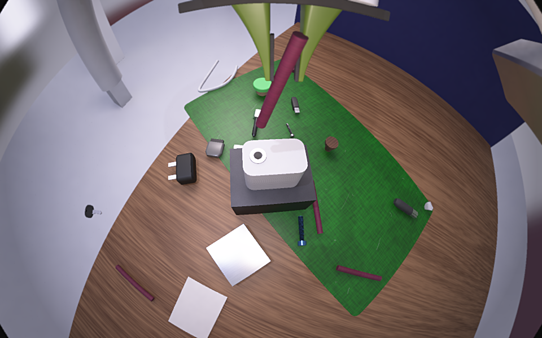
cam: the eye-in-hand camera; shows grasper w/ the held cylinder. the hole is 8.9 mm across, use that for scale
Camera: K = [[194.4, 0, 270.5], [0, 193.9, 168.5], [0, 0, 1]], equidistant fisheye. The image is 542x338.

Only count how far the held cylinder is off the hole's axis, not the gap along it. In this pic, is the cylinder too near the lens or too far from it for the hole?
Too far
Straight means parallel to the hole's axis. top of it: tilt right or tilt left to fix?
left
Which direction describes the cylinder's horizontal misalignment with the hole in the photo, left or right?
Right
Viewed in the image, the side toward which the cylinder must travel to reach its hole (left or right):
Left
